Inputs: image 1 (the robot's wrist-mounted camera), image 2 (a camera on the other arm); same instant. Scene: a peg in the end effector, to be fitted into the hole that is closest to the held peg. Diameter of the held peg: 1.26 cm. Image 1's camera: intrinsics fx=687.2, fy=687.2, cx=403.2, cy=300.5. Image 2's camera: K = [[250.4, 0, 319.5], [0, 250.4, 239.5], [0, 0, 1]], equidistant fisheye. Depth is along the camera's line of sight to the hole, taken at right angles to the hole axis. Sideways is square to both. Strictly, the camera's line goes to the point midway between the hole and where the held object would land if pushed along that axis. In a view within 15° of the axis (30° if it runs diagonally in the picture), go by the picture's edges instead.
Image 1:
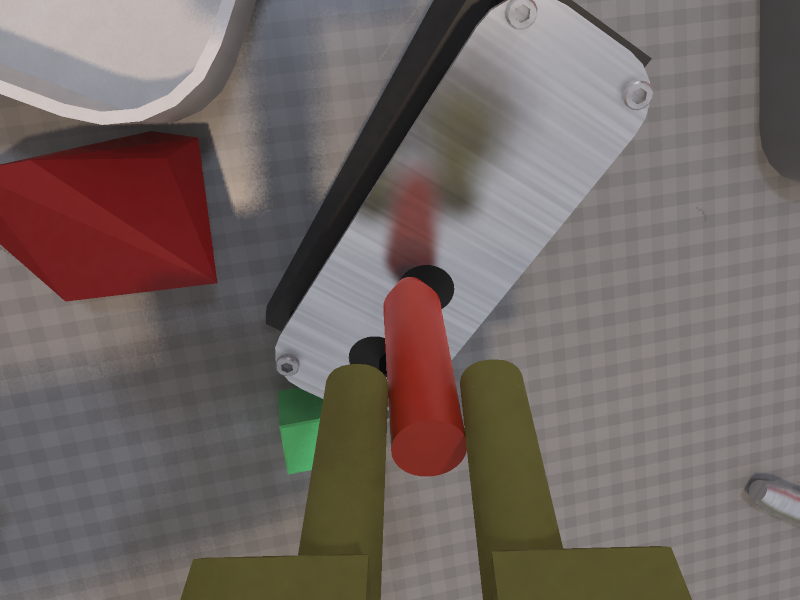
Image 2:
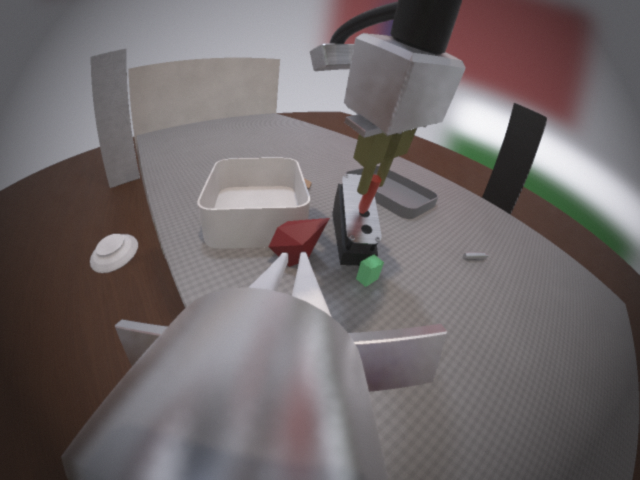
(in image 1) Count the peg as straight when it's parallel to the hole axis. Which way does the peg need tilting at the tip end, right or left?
Right
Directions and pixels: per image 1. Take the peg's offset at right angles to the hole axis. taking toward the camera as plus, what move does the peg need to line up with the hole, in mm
-2.1 mm
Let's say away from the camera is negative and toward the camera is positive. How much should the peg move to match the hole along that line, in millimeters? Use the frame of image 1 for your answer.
-2.1 mm
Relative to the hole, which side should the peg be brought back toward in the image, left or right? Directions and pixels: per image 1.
Right
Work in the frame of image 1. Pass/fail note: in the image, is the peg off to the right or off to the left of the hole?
Off to the left
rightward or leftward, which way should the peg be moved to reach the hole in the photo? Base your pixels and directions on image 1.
rightward
